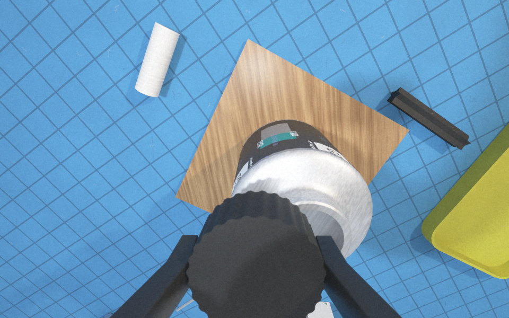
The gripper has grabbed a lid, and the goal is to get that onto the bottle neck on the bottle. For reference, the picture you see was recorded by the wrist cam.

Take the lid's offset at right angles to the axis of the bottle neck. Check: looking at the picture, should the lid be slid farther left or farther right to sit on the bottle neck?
Farther right
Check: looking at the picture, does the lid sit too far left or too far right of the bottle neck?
Too far left
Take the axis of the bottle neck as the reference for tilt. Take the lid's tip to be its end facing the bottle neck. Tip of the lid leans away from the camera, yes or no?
Yes
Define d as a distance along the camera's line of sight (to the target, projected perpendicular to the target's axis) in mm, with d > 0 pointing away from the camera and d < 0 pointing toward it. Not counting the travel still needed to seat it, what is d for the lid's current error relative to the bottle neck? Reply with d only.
-10.3
